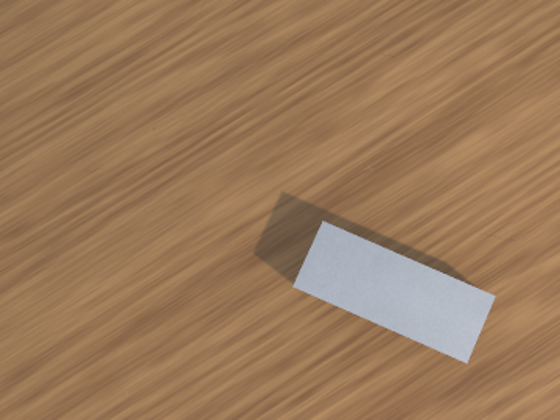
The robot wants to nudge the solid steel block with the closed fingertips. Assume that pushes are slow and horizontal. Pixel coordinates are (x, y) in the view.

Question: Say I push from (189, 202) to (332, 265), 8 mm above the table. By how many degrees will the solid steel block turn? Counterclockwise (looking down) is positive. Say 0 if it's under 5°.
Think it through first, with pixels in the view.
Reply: In the view, it goes mostly right.
The center of mass is at (394, 292).
The push's line passes through the center of mass.
Pushing right, through the center of mass, slides it with almost no turn.
Answer: 0
